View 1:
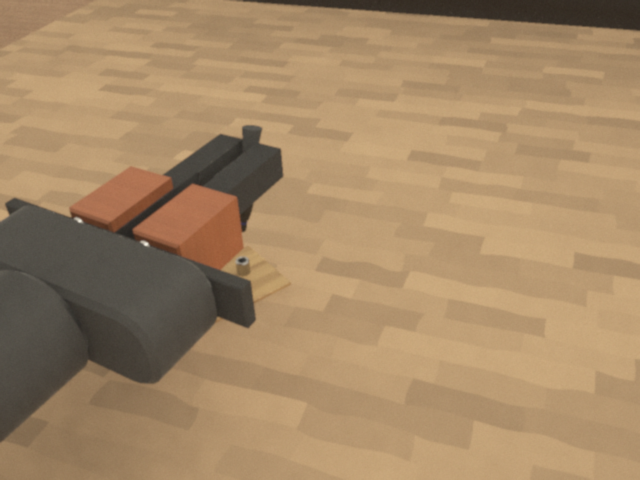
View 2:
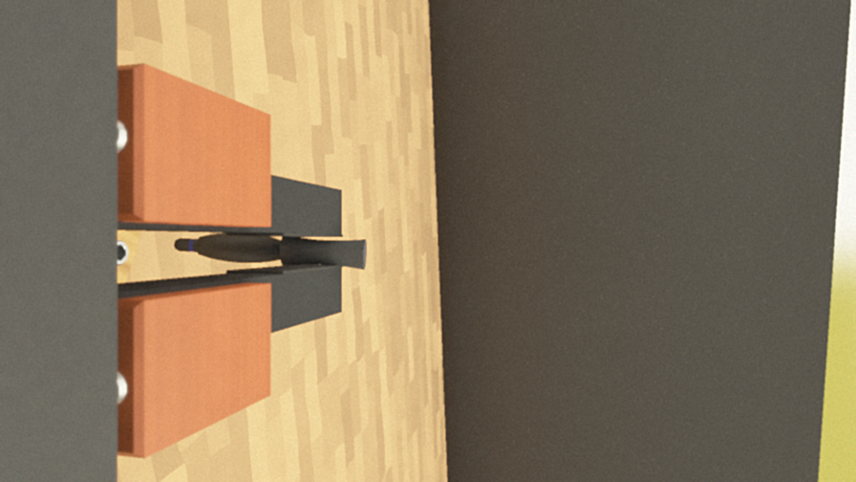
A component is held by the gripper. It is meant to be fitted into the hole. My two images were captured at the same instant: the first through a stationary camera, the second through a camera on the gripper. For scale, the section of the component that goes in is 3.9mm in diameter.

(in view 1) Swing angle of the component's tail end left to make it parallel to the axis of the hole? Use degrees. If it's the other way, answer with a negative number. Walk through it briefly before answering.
Tip at [242, 231]
50 mm back along its center line: [251, 136]
If it were straight, that would be at [230, 143]
The difference has a component of 22.0 px right
At about 2.14 px/mm, that's 22.0 / 2.14 = 10.3 mm
Its tail end leans asin(10.3 / 50) = 12° that way, so its tip points left
=> 12
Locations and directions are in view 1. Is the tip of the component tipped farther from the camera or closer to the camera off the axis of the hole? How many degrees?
10 degrees closer
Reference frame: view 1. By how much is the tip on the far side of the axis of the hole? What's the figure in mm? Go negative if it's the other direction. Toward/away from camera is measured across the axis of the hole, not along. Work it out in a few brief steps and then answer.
View 1: tip at [242, 231], hole at [242, 260]
View 2: tip at [175, 244], hole at [120, 252]
Let g be the gap along the axis, d the offset away from view 1's camera, and s the offset to the right in view 1
s ≈ 2.2 mm
In view 1 it looks 14.5 mm out along the axis: 0.79 g + 0.61 d = 14.5
In view 2 it looks -2.5 mm across the axis (down is positive): -0.66 d + 0.75 s = -2.5
Solving: g = 13.5 mm, d = 6.3 mm
=> 6.3
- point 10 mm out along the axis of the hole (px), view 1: [239, 244]
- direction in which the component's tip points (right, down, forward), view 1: [-0.13, 0.90, 0.42]
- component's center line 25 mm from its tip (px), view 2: [263, 249]
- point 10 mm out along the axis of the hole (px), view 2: [150, 252]
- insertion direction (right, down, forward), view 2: [-0.97, 0.00, 0.25]
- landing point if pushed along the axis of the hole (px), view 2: [136, 244]
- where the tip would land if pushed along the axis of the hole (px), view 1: [245, 252]
